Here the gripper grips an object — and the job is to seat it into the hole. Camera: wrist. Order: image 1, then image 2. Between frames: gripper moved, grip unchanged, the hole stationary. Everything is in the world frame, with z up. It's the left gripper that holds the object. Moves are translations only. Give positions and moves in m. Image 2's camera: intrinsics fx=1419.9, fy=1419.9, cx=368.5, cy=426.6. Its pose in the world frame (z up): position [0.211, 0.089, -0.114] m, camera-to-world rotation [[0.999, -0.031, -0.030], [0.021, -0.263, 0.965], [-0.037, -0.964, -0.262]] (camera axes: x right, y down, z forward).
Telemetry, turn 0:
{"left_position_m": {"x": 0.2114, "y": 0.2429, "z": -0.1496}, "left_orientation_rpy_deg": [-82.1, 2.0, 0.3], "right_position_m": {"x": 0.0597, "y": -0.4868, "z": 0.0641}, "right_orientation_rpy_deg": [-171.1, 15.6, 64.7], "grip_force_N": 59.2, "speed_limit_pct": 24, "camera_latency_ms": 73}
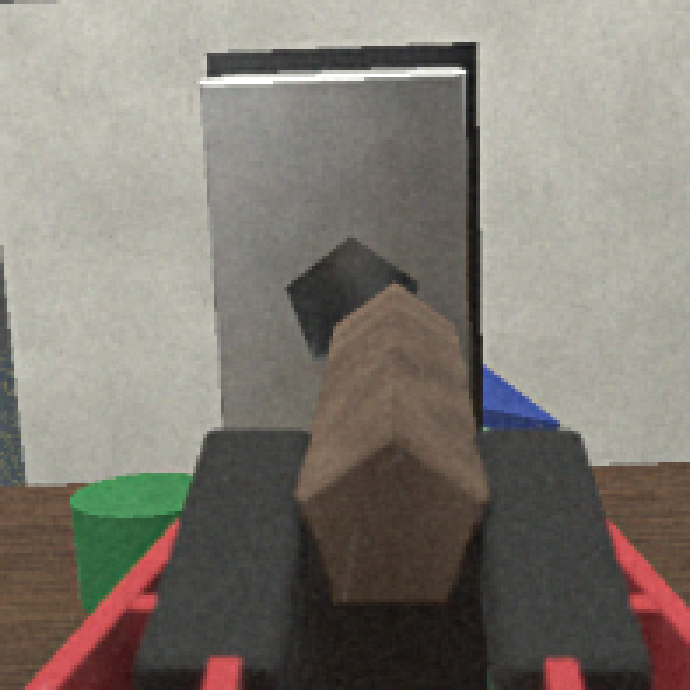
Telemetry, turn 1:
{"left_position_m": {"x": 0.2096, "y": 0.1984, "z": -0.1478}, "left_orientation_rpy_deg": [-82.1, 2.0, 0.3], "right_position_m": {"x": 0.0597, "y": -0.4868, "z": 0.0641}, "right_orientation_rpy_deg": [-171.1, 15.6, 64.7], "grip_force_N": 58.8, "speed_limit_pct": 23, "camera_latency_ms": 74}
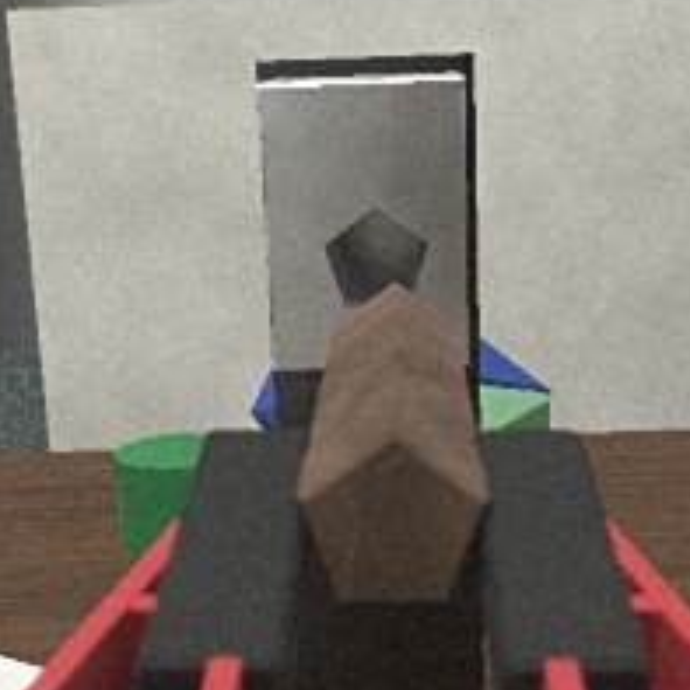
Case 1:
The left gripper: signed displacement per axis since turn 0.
{"x": -0.0018, "y": -0.0445, "z": 0.0018}
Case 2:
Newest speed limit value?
23%
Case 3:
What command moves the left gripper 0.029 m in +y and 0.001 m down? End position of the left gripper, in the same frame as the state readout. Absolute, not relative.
{"x": 0.2096, "y": 0.2274, "z": -0.1488}
